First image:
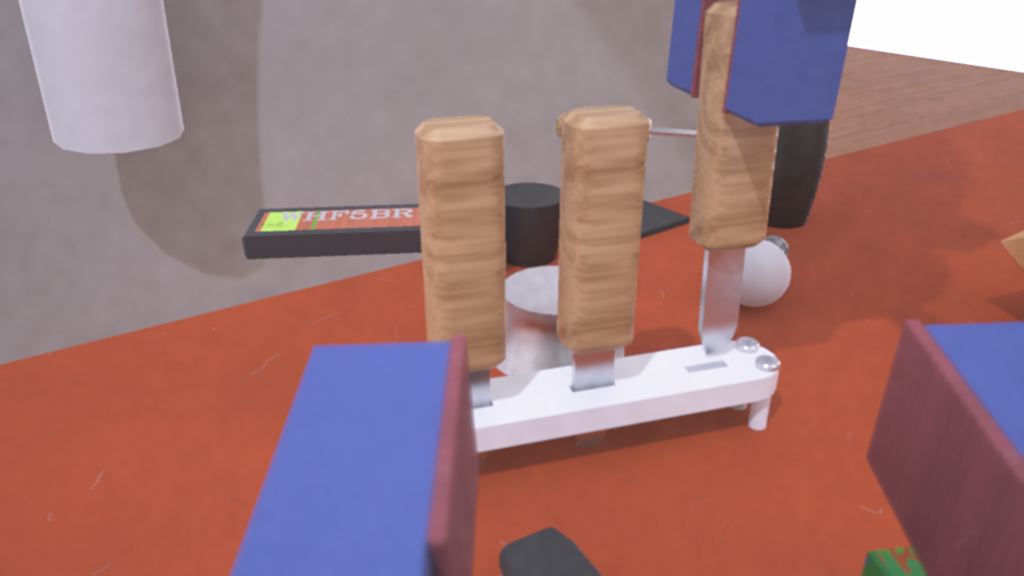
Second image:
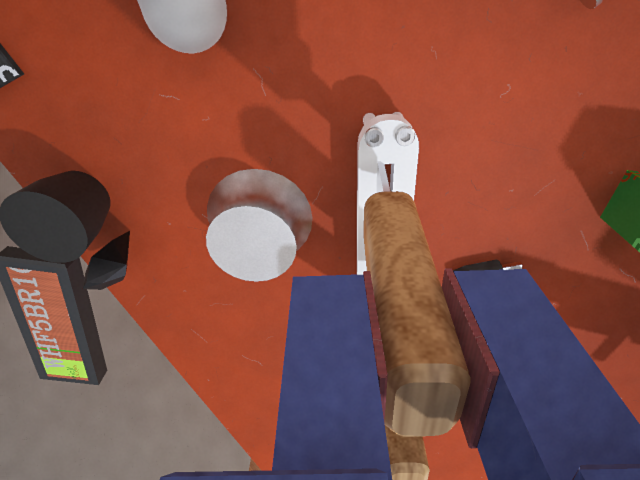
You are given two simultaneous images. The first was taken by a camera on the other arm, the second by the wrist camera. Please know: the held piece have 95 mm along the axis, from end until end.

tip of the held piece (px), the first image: x=715, y=351
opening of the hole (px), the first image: x=706, y=366
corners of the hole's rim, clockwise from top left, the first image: x=683, y=366, x=723, y=360, x=729, y=366, x=688, y=373
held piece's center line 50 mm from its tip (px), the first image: x=731, y=185
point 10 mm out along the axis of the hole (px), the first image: x=710, y=335
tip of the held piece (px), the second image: x=378, y=169
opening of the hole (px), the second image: x=388, y=179
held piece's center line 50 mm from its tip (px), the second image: x=393, y=250
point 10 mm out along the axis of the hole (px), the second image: x=392, y=191
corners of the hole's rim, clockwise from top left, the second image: x=384, y=163, x=394, y=163, x=392, y=195, x=383, y=195
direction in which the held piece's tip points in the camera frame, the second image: [0.04, -0.58, 0.81]
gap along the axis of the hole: 2 mm
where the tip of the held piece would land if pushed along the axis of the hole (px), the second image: x=377, y=167
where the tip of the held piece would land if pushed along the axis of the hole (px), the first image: x=714, y=356
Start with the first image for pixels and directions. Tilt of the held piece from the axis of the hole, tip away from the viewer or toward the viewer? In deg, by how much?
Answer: toward, 0.2°
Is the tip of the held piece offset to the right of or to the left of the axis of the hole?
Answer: right
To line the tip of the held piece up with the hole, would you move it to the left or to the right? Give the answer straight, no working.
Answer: left
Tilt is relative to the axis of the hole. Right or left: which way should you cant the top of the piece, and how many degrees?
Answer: Right, 1.6 degrees
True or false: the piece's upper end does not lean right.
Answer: true
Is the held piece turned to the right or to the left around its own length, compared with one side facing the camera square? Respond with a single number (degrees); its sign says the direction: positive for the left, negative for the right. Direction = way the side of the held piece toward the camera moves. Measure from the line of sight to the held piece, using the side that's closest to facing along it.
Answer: -32.0
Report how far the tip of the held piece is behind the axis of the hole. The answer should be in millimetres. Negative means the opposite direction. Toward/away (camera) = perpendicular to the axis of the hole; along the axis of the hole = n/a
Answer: 6
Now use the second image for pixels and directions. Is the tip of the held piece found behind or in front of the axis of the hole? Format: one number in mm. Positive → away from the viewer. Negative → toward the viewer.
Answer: -6
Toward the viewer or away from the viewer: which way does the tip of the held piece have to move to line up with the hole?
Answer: away
